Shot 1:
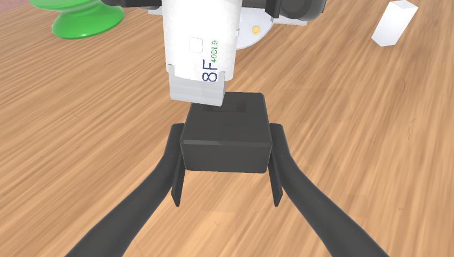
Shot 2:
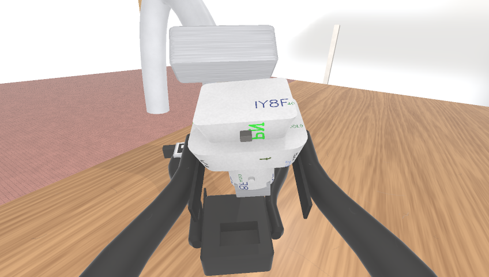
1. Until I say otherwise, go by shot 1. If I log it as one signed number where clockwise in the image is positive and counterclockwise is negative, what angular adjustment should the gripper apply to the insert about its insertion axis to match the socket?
-4°
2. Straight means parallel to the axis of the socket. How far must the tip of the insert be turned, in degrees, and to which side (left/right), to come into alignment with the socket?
6 degrees, right
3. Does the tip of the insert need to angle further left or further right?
Further right
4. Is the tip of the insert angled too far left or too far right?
Too far left
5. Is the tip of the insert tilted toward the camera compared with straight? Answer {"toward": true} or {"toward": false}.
{"toward": true}
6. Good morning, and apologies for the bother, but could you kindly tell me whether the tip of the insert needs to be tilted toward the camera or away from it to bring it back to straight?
Away
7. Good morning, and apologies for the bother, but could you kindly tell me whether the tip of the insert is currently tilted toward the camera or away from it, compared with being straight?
Toward
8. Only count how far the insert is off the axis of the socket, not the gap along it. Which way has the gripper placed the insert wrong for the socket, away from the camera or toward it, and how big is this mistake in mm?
Toward the camera, 14.4 mm.
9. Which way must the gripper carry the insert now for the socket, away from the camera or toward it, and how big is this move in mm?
Away from the camera, 14.4 mm.
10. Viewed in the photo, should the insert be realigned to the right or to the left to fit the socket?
Right
